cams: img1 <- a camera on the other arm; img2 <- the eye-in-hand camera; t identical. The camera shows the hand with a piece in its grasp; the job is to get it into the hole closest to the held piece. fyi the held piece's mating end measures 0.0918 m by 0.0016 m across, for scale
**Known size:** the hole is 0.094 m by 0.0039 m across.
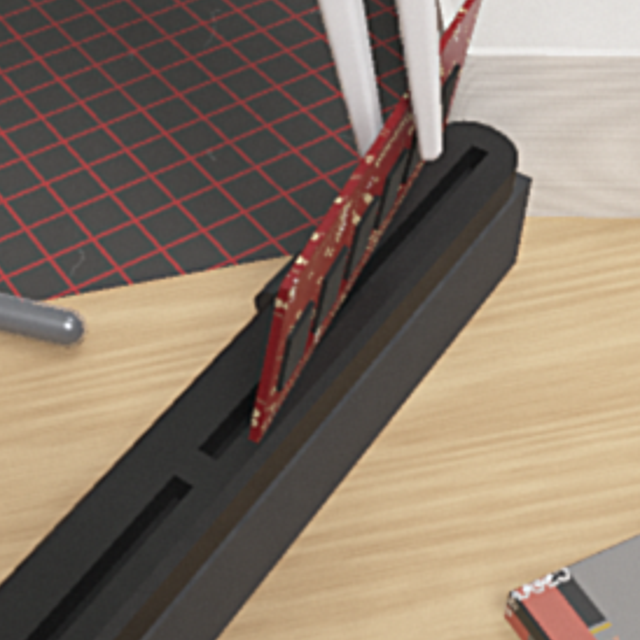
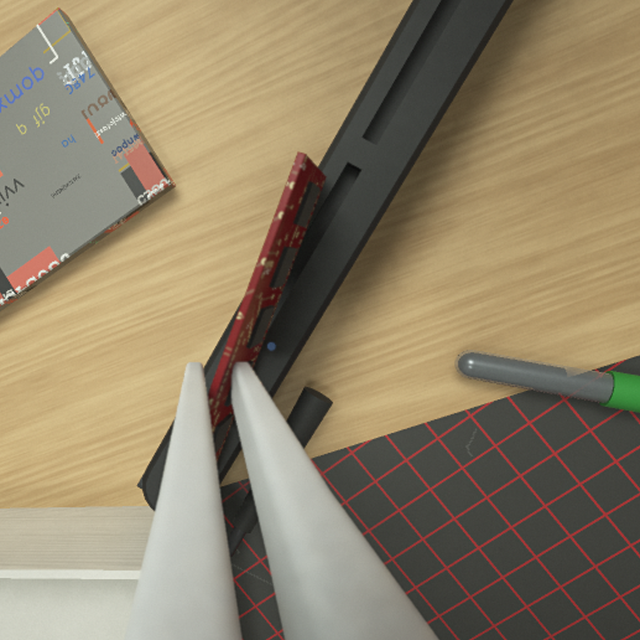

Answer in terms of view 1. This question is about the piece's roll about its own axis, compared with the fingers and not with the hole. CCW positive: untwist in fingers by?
+20°
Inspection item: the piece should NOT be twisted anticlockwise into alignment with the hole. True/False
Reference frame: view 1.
True
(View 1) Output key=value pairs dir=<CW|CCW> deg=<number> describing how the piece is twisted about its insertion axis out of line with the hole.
dir=CCW deg=9
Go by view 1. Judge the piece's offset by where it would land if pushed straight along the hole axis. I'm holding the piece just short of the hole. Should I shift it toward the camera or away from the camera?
I should shift it toward the camera.
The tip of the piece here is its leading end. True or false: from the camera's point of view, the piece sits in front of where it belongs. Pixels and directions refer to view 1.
False
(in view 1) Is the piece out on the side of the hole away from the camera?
Yes
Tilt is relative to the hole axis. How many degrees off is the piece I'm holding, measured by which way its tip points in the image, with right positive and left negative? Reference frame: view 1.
-6°
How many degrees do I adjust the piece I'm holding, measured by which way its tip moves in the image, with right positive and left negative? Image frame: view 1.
6°
